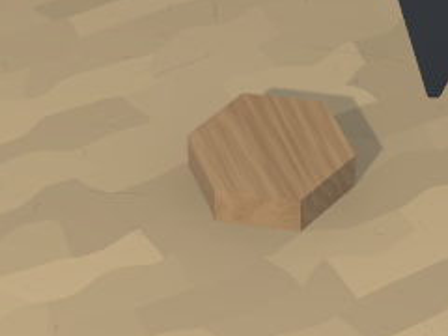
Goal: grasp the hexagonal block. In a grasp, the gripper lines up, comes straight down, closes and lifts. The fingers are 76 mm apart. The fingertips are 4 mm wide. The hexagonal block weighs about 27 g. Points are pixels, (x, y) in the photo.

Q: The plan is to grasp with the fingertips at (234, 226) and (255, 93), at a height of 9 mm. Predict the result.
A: It's held firmly, and lifts cleanly.
